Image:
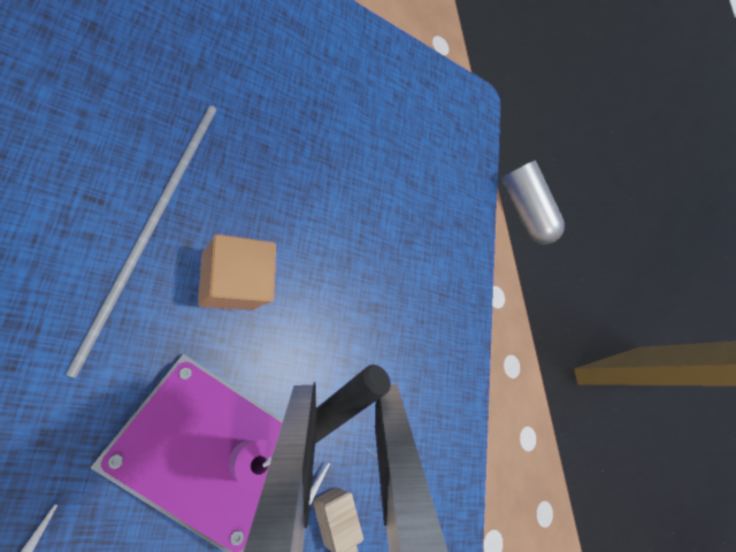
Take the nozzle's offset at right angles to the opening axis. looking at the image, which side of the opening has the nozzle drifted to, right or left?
right
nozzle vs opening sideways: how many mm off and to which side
1.9 mm, right
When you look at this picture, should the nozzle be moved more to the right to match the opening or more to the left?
left
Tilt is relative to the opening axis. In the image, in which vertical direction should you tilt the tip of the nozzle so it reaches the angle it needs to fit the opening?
Up
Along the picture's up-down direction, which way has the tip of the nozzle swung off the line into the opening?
Downward
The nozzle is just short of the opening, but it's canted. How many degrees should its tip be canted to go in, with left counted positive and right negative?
-15°
